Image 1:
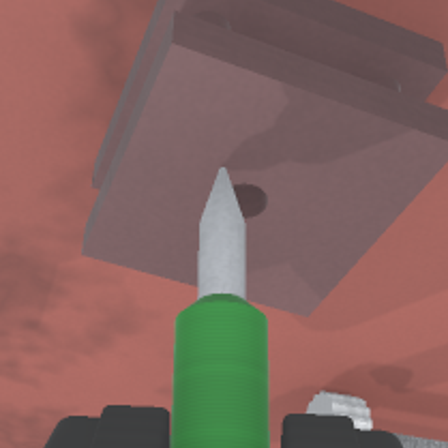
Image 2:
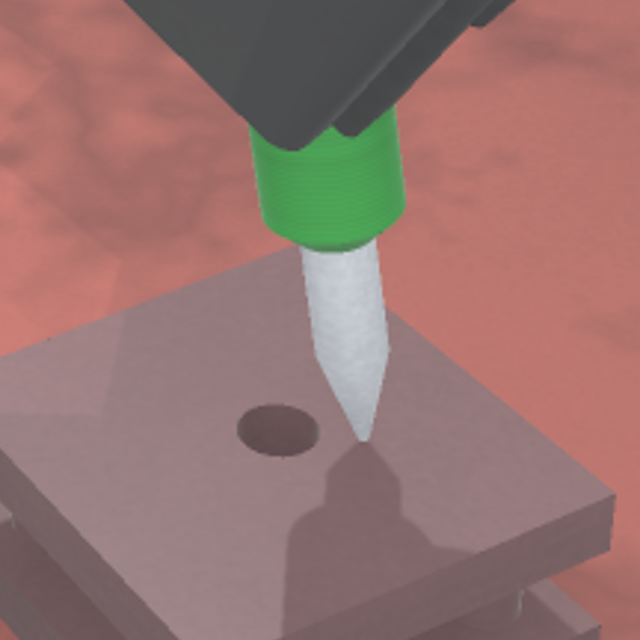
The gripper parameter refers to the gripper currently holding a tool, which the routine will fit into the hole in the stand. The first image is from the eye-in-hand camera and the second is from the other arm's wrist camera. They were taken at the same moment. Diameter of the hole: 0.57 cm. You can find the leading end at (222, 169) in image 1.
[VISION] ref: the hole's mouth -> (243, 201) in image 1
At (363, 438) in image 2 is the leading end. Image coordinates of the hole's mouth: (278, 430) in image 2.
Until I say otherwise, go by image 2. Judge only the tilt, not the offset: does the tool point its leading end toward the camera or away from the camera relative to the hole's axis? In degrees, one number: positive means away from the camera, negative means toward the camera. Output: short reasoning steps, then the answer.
If it were straight, the tool would be seen about 50° from end-on
It's seen about 54° from end-on
Its rear end leans 54 - 50 = 4° away from the camera, so its leading end points toward the camera
Answer: -4
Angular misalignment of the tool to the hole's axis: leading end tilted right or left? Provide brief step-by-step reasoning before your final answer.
Leading end at (363, 438)
20 mm back along its center line: (331, 193)
If it were straight, that would be at (376, 203)
The difference has a component of 45.0 px left
At about 15.79 px/mm, that's 45.0 / 15.79 = 2.8 mm
Its rear end leans asin(2.8 / 20) = 8° that way, so its leading end points right
Answer: right
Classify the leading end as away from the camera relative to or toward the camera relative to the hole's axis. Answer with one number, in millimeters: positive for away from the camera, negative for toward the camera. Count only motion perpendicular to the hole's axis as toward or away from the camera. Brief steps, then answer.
Image 2: leading end at (363, 438), hole at (278, 430)
Image 1: leading end at (222, 169), hole at (243, 201)
Let g be the gap along the axis, d the offset away from image 2's camera, and s the offset to the right in image 2
s ≈ 5.8 mm
In image 2 it looks -0.2 mm out along the axis: 0.77 g + 0.64 d - 0.01 s = -0.2
In image 1 it looks -2.3 mm across the axis (right is positive): -0.88 d - 0.47 s = -2.3
Solving: g = 0.2 mm, d = -0.5 mm
Answer: -0.5
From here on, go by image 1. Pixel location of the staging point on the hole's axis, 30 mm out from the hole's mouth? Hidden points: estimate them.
(240, 431)
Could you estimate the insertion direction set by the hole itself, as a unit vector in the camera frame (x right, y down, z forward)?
[0.06, -0.85, 0.53]
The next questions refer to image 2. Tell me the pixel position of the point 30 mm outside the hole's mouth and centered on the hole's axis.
(289, 70)
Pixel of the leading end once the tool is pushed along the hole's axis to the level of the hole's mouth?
(363, 440)
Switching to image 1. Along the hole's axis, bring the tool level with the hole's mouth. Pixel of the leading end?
(222, 167)
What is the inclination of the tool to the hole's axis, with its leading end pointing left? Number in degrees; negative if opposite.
1
